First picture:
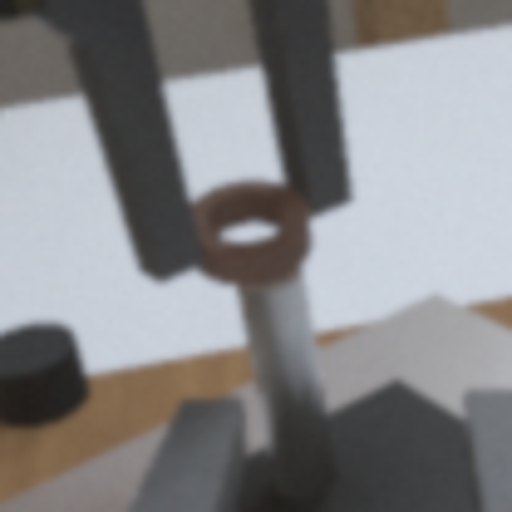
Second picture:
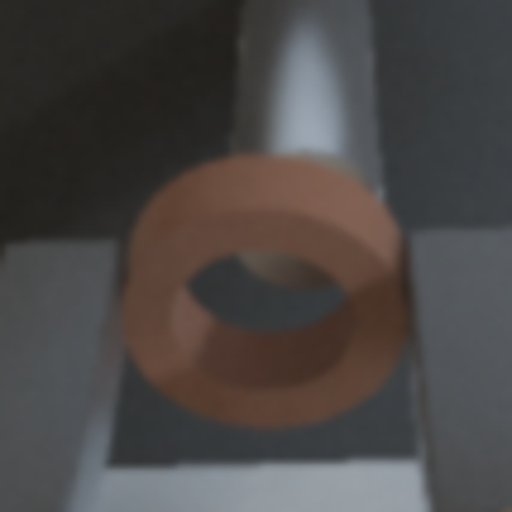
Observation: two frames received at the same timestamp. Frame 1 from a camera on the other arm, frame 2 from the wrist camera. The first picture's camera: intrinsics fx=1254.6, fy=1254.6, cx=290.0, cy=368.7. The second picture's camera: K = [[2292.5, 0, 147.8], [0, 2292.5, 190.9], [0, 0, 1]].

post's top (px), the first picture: (269, 274)
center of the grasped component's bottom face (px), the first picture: (250, 248)
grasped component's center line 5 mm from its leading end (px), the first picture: (248, 226)
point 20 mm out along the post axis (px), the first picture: (251, 176)
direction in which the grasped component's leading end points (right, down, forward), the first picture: [0.06, 0.73, 0.68]
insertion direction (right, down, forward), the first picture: [0.15, 0.84, 0.53]
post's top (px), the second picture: (305, 220)
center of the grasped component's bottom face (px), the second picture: (267, 264)
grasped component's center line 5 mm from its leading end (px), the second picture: (264, 303)
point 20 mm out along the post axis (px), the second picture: (304, 333)
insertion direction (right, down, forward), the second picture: [0.06, -0.42, 0.90]
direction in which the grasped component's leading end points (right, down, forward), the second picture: [0.08, -0.60, 0.79]
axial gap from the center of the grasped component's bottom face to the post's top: 6.9 mm
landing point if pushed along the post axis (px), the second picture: (268, 227)
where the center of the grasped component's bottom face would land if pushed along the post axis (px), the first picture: (256, 281)

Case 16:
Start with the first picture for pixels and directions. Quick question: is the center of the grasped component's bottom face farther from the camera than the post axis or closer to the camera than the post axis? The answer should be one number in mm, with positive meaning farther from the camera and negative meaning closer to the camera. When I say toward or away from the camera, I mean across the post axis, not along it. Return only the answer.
-1.9

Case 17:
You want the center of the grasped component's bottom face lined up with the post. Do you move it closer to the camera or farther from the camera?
farther

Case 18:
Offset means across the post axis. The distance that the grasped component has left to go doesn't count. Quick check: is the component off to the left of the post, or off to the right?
It's off to the left.

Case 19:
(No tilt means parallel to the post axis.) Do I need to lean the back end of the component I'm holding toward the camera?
No.

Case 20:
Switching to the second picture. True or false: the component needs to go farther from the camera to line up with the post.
False

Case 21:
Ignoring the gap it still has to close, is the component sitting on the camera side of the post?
No
